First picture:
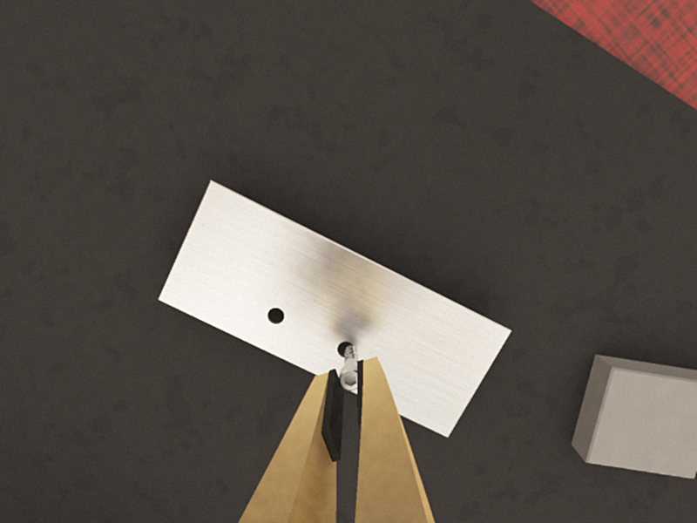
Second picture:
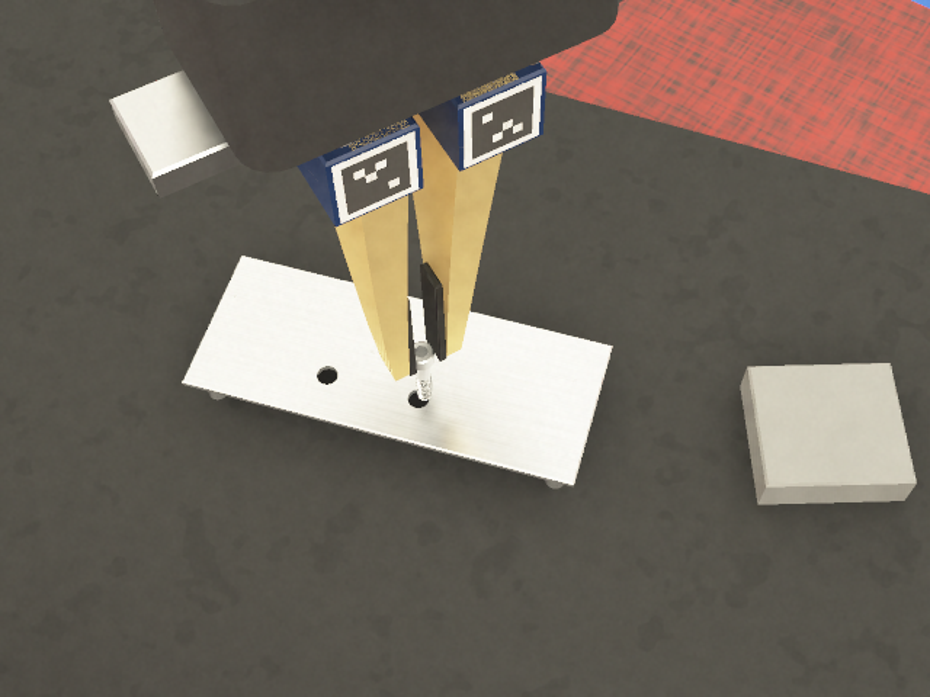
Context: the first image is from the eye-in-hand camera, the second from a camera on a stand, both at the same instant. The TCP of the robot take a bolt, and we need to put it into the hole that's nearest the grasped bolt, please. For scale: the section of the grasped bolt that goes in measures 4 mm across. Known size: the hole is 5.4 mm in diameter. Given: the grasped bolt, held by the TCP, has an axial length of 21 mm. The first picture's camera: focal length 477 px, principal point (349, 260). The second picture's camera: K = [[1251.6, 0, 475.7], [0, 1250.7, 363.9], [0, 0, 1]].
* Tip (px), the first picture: (351, 351)
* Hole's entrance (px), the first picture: (345, 349)
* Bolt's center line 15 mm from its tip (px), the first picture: (350, 371)
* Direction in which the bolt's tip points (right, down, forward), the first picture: [0.01, -0.18, 0.98]
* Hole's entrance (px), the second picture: (418, 398)
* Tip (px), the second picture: (424, 393)
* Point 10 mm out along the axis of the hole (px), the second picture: (416, 379)
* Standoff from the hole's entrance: 2 mm
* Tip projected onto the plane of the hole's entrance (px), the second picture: (425, 397)
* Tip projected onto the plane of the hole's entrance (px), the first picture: (351, 349)
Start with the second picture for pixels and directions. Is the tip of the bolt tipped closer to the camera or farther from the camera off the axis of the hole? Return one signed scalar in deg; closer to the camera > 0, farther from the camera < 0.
0
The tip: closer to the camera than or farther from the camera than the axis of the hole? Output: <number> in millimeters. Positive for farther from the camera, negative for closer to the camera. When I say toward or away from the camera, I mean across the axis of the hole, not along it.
0
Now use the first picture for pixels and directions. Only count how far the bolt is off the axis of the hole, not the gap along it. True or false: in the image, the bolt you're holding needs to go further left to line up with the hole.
True
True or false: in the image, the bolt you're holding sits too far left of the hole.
False
